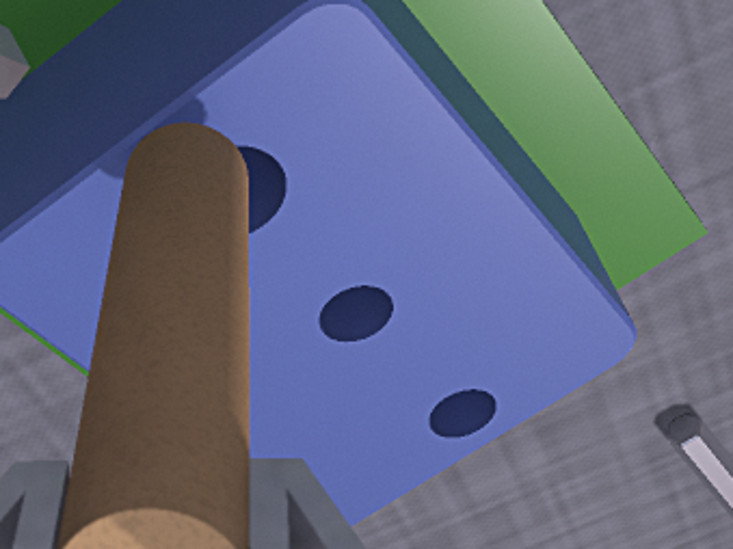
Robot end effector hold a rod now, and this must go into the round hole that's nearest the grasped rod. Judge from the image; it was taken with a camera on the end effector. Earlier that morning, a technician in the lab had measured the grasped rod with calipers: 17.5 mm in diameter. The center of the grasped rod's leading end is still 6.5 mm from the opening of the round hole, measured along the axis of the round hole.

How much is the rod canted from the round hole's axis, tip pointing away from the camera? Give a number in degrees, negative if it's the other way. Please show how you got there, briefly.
Tip at (186, 182)
50 mm back along its center line: (172, 340)
If it were straight, that would be at (262, 443)
The difference has a component of 100.9 px toward the camera
At about 5.76 px/mm, that's 100.9 / 5.76 = 17.5 mm
Its rear end leans asin(17.5 / 50) = 20° that way, so its tip points away from the camera
So: 20
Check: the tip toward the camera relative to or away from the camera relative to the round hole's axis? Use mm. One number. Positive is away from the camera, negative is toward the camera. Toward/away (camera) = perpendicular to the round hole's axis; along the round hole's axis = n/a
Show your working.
Tip at (186, 182), round hole at (228, 194)
Gap along the axis ≈ 6.5 mm
Pushed straight in, it lands at (178, 153)
Its miss has a component of 53.5 px toward the camera
Scale that way ≈ 5.32 px/mm
Offset = 53.5 / 5.32 = 10.1 mm
So: -10.1
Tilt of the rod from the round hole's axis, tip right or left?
right
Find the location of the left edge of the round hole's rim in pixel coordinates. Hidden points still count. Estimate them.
(170, 211)
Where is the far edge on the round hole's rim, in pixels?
(240, 237)
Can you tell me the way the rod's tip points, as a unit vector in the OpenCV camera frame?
[0.01, -0.50, 0.87]
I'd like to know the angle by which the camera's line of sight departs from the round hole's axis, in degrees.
41
